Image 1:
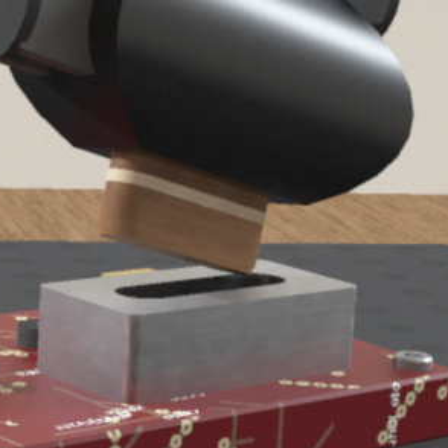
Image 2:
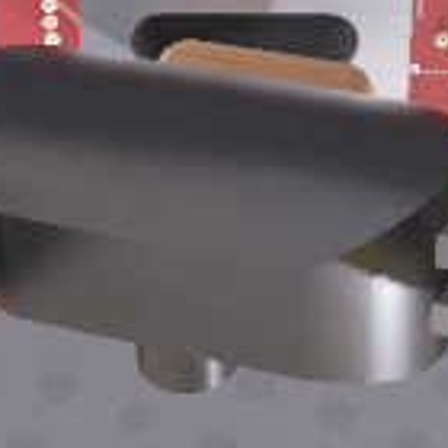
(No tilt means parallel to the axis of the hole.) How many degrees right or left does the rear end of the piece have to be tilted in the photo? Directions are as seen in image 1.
8° left.

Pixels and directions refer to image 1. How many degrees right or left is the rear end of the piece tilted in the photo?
8° right.

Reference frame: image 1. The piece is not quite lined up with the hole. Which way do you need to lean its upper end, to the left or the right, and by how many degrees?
To the left, 8°

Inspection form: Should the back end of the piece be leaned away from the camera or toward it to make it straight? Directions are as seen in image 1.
The back end should be leaned 17° toward the camera.

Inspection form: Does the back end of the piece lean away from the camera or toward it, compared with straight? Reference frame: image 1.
The back end leans 17° away from the camera.

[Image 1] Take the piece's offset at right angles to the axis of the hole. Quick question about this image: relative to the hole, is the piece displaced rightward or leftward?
It's displaced leftward.
